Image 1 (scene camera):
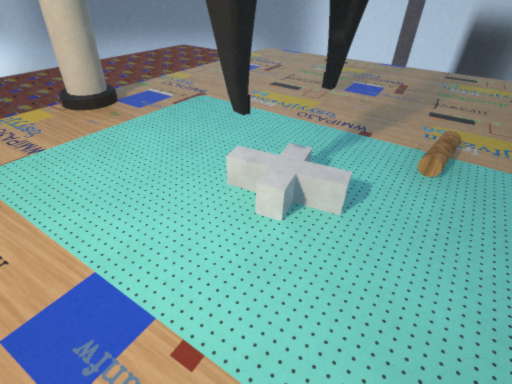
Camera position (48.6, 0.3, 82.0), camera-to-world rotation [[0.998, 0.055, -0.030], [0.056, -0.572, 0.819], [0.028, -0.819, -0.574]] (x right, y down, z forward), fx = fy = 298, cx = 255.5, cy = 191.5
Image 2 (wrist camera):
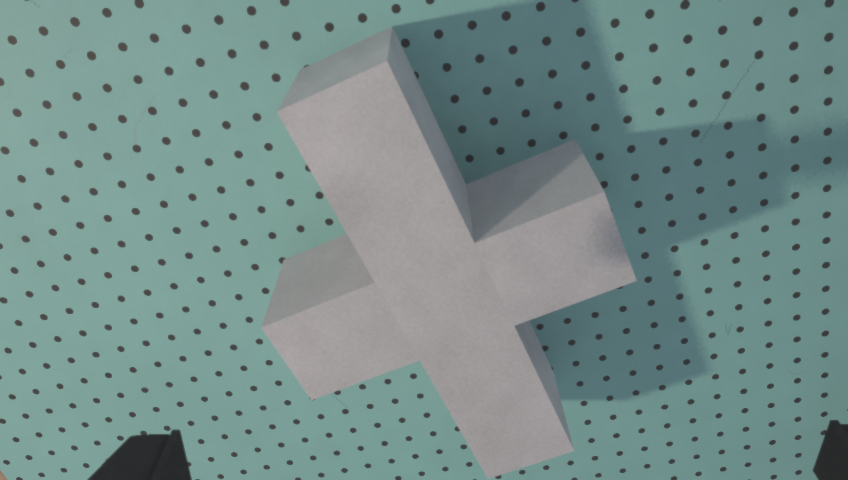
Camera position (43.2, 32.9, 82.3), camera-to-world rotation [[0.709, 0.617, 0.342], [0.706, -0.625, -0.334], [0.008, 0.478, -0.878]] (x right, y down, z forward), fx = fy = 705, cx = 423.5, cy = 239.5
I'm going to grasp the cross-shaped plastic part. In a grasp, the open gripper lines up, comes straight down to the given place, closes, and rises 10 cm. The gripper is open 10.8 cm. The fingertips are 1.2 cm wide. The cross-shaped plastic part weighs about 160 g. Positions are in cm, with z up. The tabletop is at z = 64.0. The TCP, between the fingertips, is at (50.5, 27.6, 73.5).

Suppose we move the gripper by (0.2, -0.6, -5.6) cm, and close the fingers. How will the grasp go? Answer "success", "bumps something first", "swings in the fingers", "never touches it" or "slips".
never touches it
